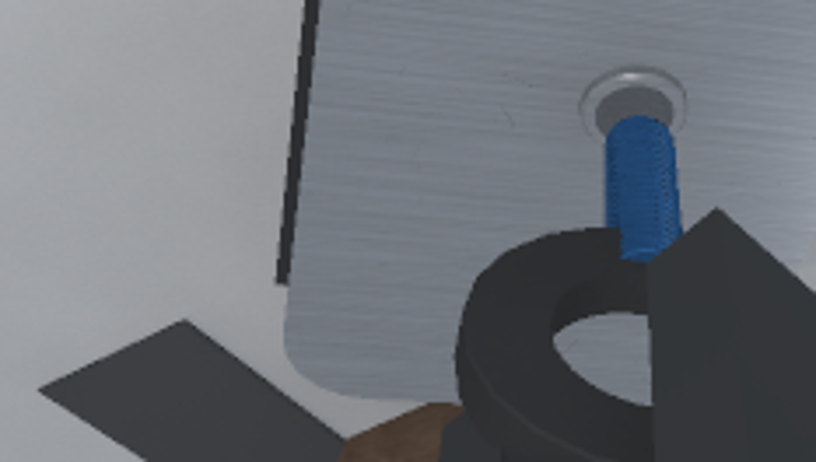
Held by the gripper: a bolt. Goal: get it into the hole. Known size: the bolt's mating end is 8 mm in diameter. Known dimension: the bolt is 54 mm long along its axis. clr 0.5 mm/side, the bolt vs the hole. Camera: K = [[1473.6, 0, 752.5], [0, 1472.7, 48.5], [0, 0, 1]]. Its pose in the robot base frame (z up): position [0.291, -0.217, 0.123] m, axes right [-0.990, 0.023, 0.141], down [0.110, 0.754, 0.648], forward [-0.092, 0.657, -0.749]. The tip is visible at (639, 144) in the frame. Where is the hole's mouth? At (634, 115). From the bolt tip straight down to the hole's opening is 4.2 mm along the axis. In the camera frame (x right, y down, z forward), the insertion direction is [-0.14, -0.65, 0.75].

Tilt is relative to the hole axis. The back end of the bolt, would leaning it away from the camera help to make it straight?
Yes
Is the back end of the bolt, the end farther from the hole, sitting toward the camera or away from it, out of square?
Toward the camera
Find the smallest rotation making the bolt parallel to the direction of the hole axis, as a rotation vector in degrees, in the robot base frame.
[-13, -2, 0]
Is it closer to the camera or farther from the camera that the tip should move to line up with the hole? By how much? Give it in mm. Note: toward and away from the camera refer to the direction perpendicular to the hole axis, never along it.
1 mm closer
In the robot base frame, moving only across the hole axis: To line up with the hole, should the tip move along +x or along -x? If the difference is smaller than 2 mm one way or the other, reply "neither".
neither
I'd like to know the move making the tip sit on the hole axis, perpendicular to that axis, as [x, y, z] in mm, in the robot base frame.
[0.1, -0.5, 0.0]
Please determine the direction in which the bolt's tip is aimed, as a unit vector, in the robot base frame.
[-0.04, 0.23, -0.97]
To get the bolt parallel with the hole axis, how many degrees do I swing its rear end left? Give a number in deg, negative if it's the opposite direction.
-2
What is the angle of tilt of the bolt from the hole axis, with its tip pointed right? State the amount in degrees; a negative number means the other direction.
+2
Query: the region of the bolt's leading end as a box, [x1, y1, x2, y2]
[604, 114, 673, 173]
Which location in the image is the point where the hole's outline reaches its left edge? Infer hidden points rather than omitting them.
(594, 120)
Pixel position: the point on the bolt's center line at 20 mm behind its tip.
(644, 248)
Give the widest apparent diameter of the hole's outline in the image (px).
80
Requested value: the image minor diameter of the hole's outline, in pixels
58
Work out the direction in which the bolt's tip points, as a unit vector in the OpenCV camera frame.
[-0.09, -0.46, 0.88]
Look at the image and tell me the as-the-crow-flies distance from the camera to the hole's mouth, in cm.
16.8 cm
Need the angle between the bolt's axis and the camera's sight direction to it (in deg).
31
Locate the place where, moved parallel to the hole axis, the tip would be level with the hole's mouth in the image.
(636, 118)
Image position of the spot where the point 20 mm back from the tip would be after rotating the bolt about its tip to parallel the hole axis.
(655, 281)
